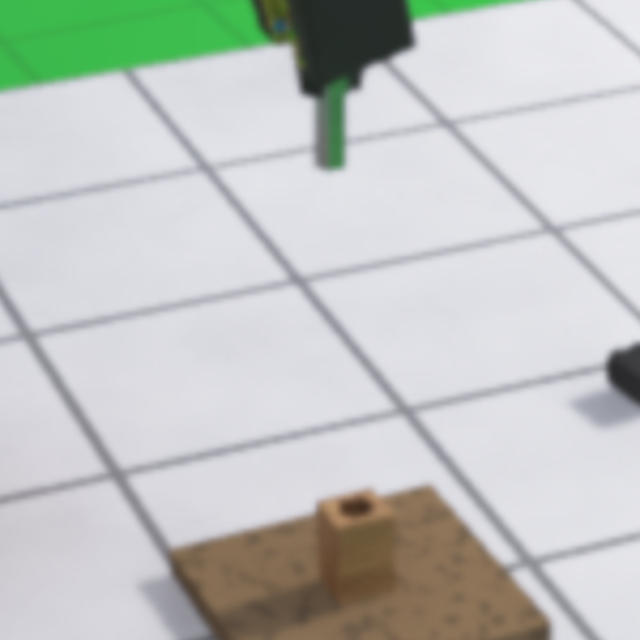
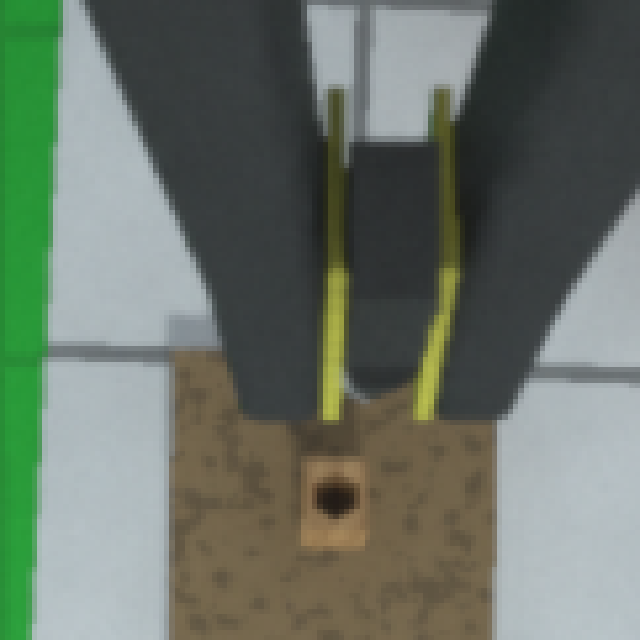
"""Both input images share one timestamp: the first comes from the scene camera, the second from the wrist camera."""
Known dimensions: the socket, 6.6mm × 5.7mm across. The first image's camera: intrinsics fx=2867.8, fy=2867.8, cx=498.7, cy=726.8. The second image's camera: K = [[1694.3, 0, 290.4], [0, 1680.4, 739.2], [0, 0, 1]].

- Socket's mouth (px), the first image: [355, 506]
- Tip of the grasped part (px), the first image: [330, 164]
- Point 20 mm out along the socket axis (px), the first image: [351, 396]
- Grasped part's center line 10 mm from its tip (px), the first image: [330, 100]
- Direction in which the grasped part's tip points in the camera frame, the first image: [-0.04, 0.81, 0.58]
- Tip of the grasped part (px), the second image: [365, 375]
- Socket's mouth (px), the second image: [335, 495]
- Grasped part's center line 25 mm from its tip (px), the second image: [378, 312]
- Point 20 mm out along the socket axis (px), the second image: [340, 465]
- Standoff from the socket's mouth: 59 mm
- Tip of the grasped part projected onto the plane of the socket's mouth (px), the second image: [346, 483]
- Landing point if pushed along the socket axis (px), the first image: [342, 504]
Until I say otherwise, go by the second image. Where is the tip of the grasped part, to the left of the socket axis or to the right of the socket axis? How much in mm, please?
Right, 1 mm
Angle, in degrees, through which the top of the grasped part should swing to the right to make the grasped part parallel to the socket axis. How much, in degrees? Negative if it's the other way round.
0.1
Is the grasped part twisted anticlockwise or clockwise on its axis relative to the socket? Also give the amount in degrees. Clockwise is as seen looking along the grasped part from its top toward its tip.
Can't tell exactly from this view: probably between 9.0 degrees clockwise and 21.0 degrees anticlockwise. A closer look or another angle would help.
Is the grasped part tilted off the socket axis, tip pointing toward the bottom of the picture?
No
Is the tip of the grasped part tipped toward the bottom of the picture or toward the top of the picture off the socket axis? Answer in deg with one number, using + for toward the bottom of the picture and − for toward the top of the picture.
-2.2
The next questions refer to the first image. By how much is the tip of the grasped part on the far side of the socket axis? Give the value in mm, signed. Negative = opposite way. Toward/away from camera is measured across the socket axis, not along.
1
